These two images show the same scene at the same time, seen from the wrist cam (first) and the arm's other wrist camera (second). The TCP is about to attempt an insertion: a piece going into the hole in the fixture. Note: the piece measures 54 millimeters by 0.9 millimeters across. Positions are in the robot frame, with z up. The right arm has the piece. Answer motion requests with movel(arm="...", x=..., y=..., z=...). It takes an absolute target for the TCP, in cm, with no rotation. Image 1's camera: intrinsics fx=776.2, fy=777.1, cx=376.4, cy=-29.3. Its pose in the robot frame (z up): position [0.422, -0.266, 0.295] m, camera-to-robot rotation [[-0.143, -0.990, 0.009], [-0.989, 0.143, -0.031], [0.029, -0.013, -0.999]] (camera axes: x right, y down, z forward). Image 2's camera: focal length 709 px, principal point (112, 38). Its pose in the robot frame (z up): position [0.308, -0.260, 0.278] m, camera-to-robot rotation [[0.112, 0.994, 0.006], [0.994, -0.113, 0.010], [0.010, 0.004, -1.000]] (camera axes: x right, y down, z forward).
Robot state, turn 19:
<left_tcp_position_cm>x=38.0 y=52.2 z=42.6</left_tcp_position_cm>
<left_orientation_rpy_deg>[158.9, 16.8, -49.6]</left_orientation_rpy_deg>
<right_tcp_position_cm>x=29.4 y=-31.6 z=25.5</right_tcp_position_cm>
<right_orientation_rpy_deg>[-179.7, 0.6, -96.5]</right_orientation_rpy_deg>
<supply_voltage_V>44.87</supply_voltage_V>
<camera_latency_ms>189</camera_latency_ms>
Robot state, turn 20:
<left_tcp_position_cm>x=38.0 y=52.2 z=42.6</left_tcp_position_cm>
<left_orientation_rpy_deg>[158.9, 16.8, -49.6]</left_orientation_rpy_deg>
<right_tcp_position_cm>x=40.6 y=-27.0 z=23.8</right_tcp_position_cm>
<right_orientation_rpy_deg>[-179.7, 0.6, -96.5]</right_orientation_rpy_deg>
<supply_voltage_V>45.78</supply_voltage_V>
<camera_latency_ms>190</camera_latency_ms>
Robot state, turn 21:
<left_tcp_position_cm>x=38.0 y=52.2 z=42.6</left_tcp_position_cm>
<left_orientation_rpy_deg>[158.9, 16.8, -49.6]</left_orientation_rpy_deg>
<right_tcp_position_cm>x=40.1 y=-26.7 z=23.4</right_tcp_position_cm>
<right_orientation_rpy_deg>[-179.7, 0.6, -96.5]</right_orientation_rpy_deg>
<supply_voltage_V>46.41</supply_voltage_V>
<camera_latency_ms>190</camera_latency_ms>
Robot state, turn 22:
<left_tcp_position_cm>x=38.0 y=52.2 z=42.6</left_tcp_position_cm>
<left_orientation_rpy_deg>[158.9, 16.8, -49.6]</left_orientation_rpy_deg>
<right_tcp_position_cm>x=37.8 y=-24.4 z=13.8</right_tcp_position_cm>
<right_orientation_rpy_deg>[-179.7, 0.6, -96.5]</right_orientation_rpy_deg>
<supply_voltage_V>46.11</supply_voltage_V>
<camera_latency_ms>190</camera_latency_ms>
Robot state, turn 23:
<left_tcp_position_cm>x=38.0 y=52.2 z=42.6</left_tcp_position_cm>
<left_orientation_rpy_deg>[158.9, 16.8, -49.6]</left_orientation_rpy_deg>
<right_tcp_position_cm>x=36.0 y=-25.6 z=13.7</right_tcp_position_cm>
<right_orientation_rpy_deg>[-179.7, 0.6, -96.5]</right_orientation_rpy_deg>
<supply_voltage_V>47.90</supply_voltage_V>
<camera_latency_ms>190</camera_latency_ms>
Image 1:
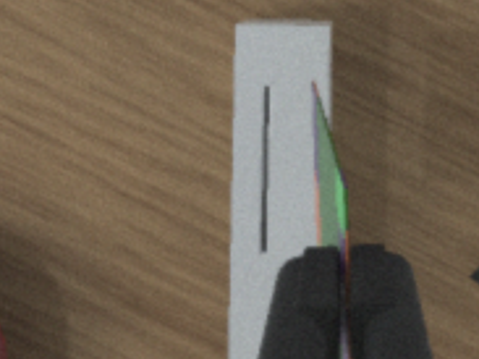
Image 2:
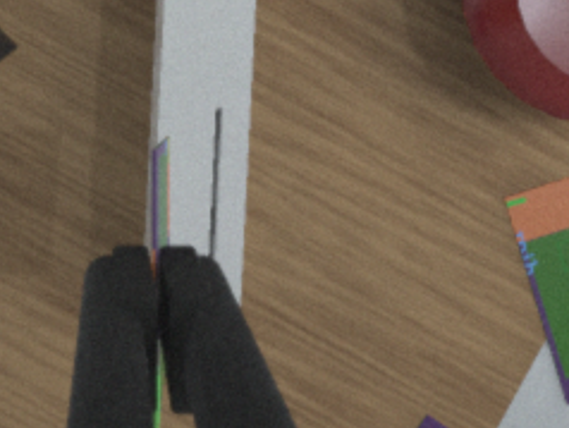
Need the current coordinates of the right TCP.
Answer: x=36.0 y=-25.6 z=13.7
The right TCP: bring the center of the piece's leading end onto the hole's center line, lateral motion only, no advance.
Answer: movel(arm="right", x=35.6, y=-23.7, z=13.7)
